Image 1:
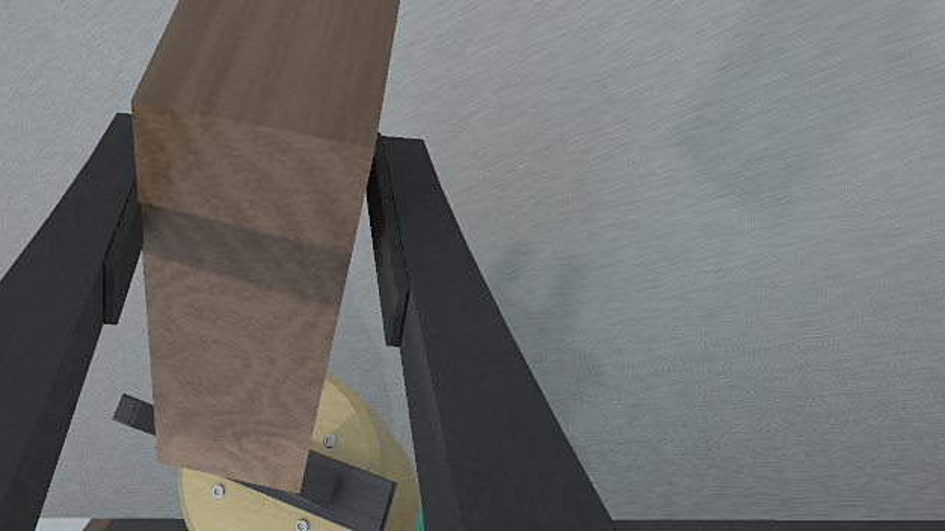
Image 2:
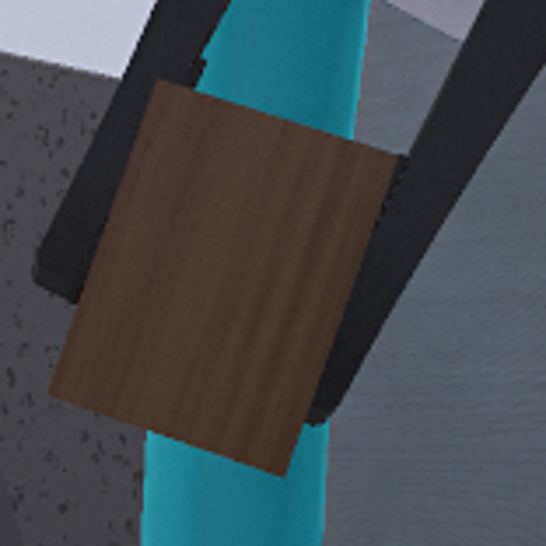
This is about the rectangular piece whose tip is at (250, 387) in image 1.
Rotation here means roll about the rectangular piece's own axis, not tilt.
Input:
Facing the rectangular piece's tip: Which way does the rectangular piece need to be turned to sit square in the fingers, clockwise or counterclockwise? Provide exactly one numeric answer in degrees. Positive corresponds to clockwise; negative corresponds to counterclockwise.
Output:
8
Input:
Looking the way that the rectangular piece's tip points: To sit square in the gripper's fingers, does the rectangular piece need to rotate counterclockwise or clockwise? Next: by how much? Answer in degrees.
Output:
Counterclockwise, 8°
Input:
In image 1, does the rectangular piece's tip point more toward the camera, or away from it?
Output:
Away
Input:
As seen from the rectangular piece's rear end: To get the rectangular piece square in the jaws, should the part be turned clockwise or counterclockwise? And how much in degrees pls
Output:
Counterclockwise, 8°
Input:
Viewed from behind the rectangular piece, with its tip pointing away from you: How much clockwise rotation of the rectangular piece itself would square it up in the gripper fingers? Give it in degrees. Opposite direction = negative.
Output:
-8
